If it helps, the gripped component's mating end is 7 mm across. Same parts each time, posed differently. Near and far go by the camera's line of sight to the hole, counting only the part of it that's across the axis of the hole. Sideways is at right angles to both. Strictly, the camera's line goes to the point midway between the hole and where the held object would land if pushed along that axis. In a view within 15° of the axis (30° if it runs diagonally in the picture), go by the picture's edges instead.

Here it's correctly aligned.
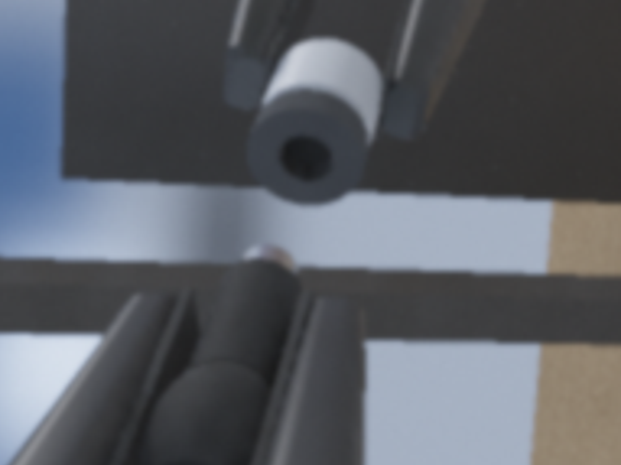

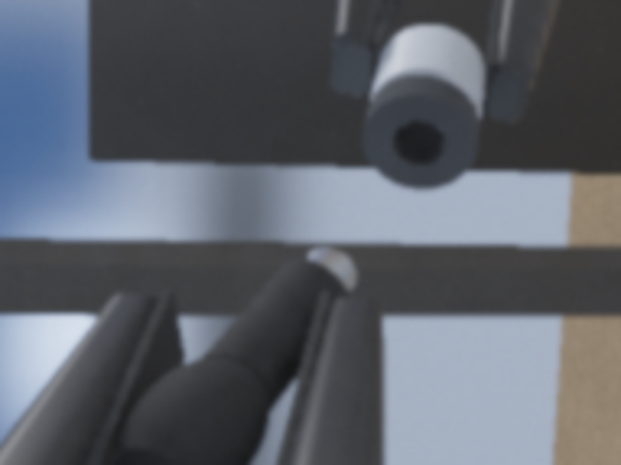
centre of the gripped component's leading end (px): (332, 268)
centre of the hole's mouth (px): (419, 143)

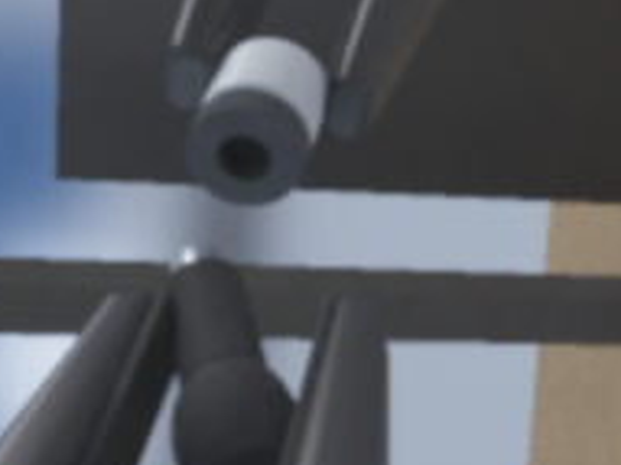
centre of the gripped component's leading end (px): (198, 266)
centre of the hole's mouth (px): (244, 158)
